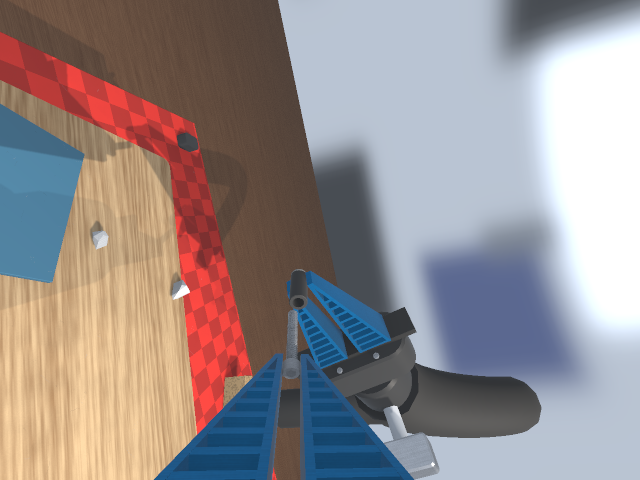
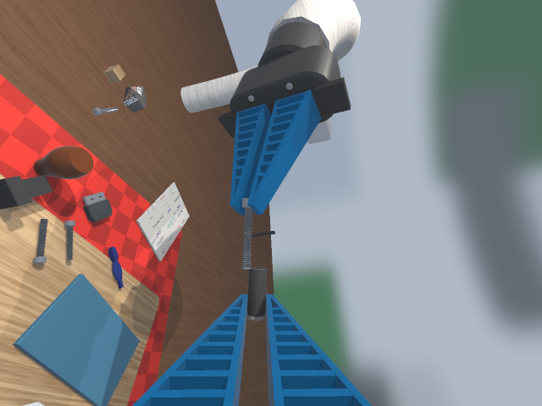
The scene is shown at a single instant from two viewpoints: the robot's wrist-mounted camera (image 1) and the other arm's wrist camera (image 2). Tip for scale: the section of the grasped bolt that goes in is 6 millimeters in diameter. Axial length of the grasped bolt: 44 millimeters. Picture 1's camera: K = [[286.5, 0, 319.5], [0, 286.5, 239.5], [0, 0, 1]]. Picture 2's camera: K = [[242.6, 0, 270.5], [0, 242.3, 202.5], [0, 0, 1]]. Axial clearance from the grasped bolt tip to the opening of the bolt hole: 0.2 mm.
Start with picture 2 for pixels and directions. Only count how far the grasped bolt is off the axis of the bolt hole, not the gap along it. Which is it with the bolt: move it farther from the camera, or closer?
Move it farther from the camera, 5.3 mm.
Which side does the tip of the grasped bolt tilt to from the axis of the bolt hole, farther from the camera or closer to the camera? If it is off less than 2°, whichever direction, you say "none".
none
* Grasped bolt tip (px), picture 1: (292, 313)
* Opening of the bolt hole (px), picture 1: (298, 302)
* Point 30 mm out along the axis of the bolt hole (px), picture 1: (297, 339)
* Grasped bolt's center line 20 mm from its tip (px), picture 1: (292, 337)
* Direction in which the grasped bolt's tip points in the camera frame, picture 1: [-0.07, -0.46, 0.89]
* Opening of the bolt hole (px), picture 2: (257, 268)
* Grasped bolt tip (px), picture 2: (246, 268)
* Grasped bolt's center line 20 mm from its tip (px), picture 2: (247, 236)
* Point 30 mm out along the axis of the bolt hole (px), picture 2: (259, 221)
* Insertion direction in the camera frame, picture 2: [-0.02, 0.99, -0.15]
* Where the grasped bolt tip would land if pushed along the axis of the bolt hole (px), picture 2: (246, 269)
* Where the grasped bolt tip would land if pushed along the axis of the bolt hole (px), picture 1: (292, 313)
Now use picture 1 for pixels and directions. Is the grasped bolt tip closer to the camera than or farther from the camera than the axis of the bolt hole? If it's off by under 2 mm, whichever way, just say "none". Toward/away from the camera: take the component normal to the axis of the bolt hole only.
Farther
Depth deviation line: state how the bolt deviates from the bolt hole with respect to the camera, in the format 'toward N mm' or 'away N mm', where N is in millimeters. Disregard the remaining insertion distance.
away 8.5 mm
